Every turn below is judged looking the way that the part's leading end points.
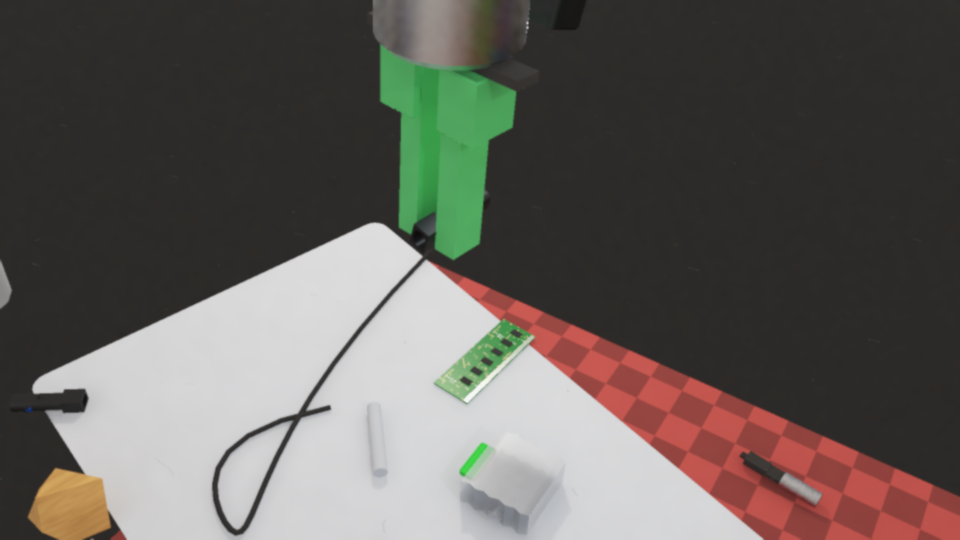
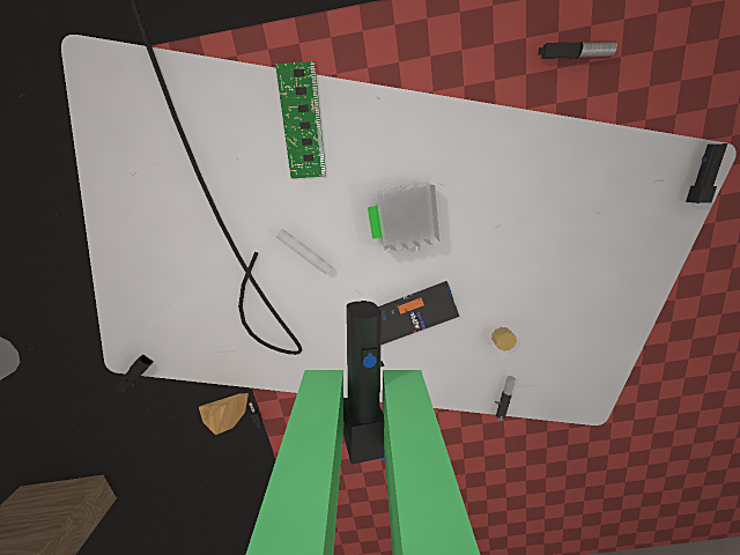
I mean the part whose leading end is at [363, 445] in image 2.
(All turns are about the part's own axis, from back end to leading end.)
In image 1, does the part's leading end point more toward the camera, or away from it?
Toward
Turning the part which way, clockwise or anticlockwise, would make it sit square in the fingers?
Clockwise
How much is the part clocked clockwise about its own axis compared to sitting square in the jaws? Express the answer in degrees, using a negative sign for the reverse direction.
-14
